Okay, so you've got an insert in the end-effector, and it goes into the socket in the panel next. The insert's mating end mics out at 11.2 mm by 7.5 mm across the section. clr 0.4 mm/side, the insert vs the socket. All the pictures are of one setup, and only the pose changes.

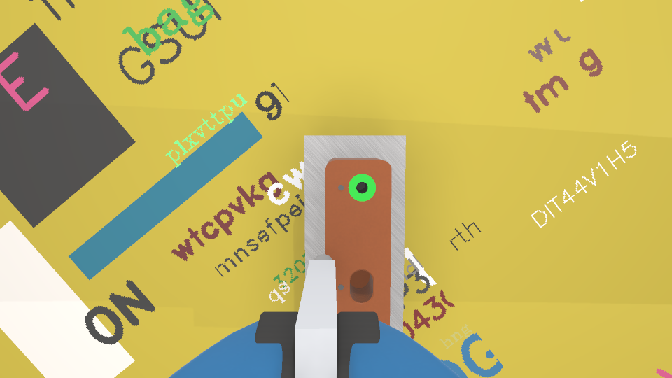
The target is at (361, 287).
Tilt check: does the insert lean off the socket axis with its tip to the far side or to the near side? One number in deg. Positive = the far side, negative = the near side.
+1
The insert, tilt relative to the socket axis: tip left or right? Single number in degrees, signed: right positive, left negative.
0
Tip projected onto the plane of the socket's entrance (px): (323, 267)
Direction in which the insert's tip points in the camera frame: [-0.01, -0.07, 1.00]

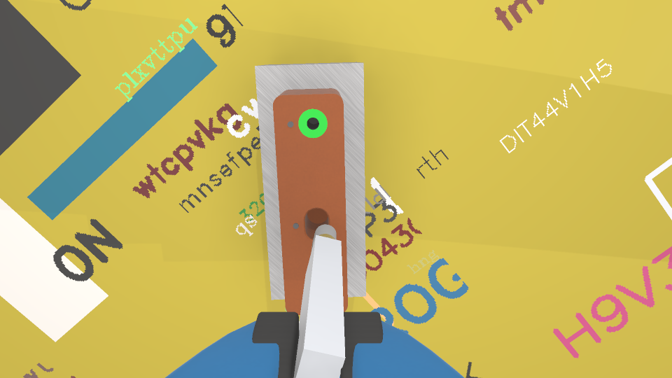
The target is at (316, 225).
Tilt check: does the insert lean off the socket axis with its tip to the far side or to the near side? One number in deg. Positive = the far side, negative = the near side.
0
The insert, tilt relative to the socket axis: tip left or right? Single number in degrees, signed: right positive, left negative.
+1
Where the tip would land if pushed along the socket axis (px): (324, 234)
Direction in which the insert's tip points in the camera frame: [0.00, -0.27, 0.96]

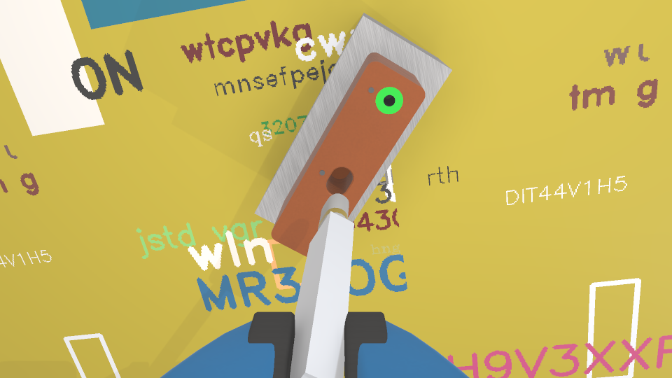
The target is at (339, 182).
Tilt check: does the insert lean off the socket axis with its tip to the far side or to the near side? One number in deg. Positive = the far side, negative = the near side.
-6
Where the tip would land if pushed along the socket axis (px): (339, 182)
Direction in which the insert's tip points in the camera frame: [0.07, -0.48, 0.88]

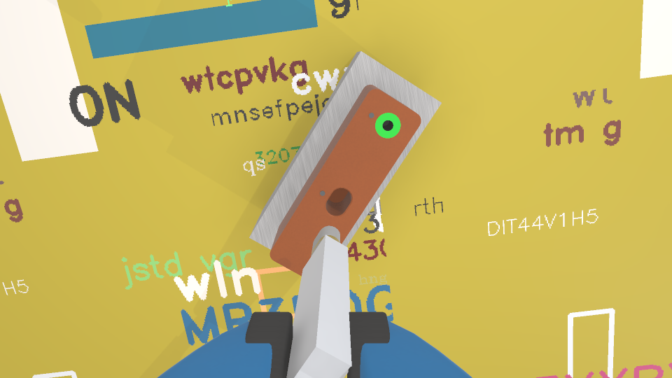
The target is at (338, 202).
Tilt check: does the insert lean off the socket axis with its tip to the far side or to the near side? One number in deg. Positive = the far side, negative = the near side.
0
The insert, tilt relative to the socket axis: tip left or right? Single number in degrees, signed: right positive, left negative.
+1
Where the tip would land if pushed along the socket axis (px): (327, 215)
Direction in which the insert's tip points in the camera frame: [0.01, -0.27, 0.96]

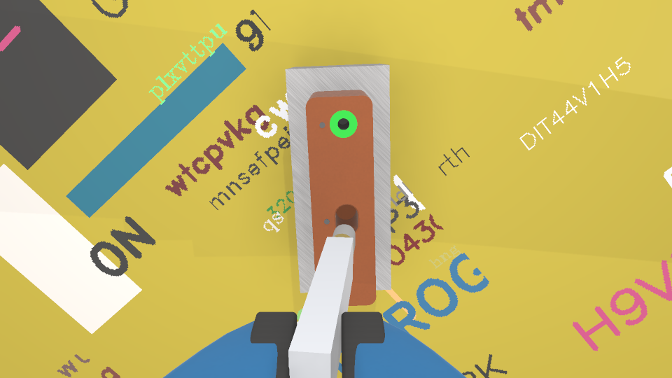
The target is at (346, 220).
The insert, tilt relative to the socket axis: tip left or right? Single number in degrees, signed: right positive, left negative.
+6
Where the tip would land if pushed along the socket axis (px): (344, 226)
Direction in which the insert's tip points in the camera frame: [0.11, -0.27, 0.96]
